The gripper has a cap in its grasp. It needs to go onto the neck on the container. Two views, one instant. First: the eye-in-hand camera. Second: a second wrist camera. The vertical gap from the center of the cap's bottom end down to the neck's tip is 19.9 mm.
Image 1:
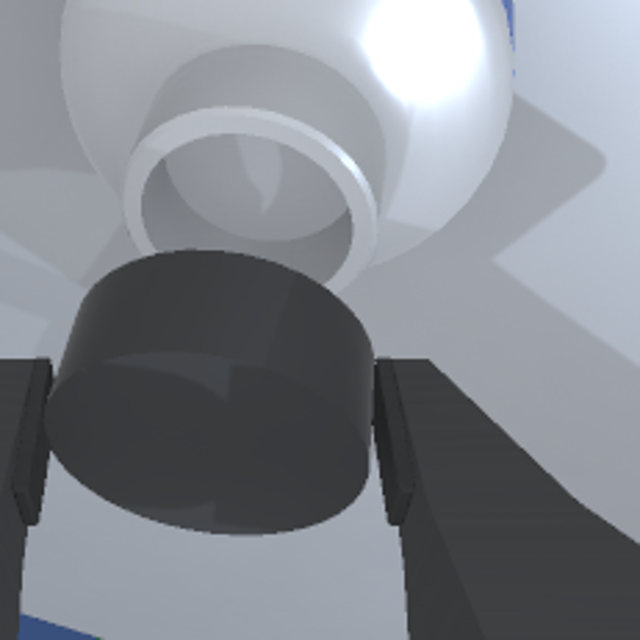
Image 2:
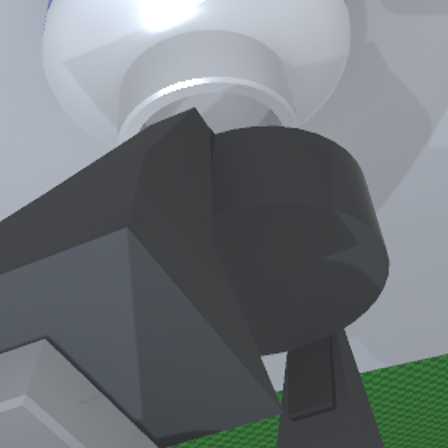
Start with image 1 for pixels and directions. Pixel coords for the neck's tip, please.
(245, 226)

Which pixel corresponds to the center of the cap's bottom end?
(222, 360)

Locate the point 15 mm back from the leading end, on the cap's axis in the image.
(206, 446)

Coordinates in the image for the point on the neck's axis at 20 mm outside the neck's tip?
(219, 324)

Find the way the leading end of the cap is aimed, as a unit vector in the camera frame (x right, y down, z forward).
[0.15, -0.81, 0.57]

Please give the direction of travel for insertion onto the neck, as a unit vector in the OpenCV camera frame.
[0.20, -0.80, 0.56]

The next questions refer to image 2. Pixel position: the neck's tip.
(210, 146)

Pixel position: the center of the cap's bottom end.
(254, 207)

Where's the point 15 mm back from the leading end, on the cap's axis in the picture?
(263, 277)

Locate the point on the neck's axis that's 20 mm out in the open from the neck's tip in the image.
(218, 225)

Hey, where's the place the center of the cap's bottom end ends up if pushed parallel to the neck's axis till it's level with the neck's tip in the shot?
(242, 130)

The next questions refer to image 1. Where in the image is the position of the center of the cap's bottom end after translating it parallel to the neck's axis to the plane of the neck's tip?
(246, 266)

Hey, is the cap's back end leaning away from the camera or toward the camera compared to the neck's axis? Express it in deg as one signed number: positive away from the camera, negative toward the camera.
-0.5

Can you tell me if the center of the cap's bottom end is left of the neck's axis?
No

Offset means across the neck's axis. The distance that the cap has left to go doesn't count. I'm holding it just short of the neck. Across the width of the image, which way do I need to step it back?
To the left.

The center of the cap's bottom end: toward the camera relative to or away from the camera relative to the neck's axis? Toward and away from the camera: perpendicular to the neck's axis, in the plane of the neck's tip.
Away

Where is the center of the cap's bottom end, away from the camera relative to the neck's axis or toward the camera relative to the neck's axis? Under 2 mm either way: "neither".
Away

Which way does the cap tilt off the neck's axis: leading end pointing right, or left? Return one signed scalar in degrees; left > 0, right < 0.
2.8

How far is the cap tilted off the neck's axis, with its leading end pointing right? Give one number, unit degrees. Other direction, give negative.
-2.8

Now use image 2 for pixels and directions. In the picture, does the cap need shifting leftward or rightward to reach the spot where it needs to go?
It needs shifting leftward.

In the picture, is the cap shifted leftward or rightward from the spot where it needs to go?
It's shifted rightward.
